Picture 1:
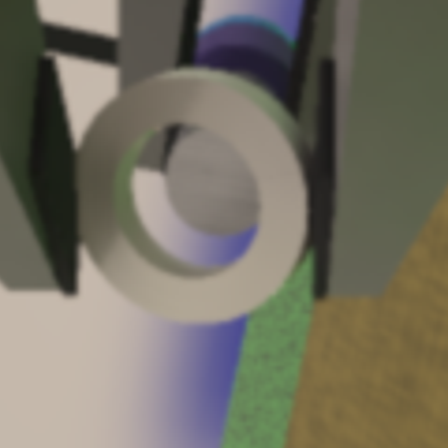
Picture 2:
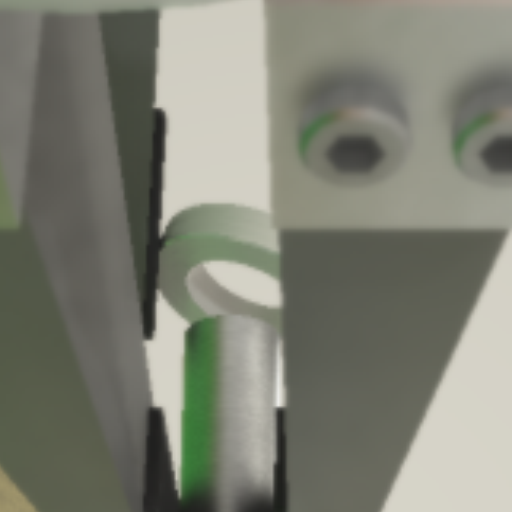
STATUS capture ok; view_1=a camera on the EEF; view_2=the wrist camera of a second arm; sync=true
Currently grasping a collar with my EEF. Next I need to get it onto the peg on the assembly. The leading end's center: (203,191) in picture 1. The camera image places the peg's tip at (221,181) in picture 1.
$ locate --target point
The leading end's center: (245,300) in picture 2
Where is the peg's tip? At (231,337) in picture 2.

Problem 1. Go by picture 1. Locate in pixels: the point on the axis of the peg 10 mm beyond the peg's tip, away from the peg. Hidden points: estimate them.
(217,201)
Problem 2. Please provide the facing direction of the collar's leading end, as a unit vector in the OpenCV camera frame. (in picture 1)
[0.35, -0.24, 0.91]
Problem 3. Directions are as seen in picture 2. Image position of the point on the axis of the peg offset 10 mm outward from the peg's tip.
(233,267)
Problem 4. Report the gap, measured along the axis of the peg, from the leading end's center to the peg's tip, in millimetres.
5.4 mm
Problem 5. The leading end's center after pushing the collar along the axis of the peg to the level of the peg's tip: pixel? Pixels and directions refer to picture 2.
(244,338)
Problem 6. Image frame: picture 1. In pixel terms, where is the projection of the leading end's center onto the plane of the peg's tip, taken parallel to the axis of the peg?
(206,181)
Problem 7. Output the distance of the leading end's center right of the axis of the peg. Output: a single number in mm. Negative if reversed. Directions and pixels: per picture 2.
+1.6
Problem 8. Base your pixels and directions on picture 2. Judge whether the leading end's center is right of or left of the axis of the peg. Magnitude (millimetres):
Right, 1.6 mm
